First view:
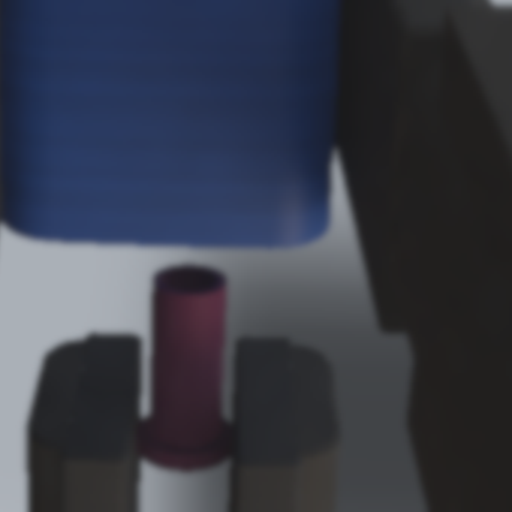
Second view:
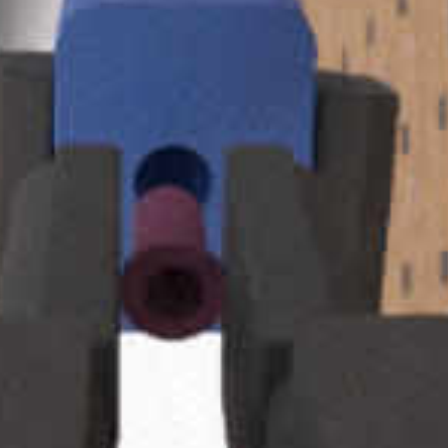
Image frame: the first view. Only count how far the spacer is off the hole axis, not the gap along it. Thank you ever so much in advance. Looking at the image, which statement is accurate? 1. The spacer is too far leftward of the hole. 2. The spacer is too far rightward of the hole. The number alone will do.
2
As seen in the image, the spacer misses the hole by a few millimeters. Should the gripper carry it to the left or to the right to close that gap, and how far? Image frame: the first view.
To the left, 0.8 mm
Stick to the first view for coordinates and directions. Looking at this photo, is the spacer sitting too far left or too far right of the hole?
It's sitting too far right.
